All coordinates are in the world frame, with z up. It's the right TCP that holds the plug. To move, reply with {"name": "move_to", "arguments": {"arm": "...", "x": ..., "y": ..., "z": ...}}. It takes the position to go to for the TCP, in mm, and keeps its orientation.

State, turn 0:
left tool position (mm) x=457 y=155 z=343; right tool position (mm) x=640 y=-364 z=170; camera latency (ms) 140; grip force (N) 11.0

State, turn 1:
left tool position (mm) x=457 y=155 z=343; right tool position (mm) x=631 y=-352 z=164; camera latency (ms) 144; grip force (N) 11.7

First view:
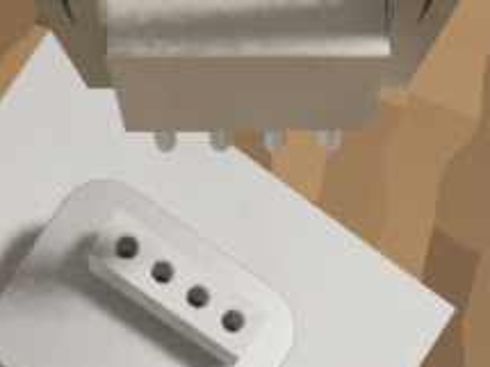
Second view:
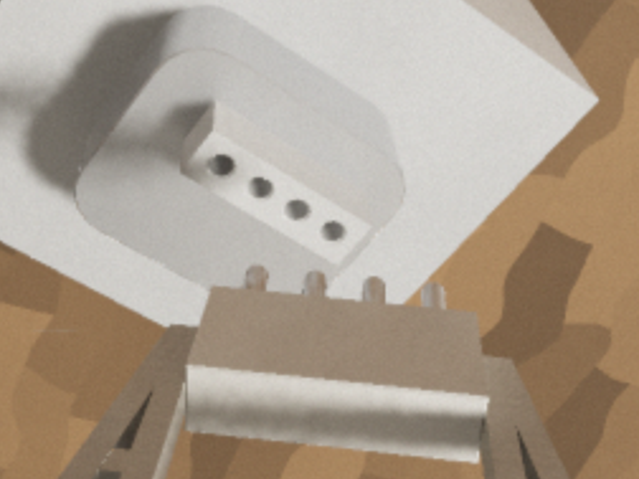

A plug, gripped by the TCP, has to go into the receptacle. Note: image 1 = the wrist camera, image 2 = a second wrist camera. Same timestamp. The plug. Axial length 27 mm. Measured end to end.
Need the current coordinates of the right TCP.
x=631 y=-352 z=164

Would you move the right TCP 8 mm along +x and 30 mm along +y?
{"name": "move_to", "arguments": {"arm": "right", "x": 639, "y": -322, "z": 164}}

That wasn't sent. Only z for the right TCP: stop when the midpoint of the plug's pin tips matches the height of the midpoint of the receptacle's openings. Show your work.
Now at x=631 y=-352 z=164
Move by x=0 y=0 z=-37
x: 631 + 0 = 631
y: -352 + 0 = -352
z: 164 - 37 = 127
Answer: {"name": "move_to", "arguments": {"arm": "right", "x": 631, "y": -352, "z": 127}}

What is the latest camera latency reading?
144 ms
